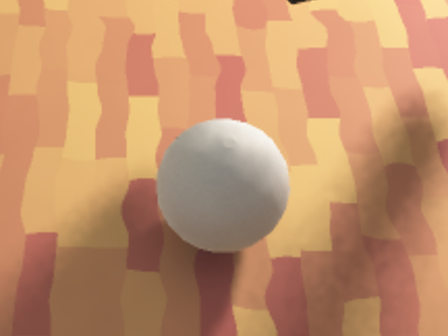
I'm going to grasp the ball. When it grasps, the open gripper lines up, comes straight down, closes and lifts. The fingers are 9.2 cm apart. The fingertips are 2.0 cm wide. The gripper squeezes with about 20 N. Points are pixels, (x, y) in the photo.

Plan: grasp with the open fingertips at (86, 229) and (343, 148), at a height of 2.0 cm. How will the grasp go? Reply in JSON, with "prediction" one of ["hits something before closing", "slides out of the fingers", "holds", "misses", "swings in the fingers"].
{"prediction": "holds"}
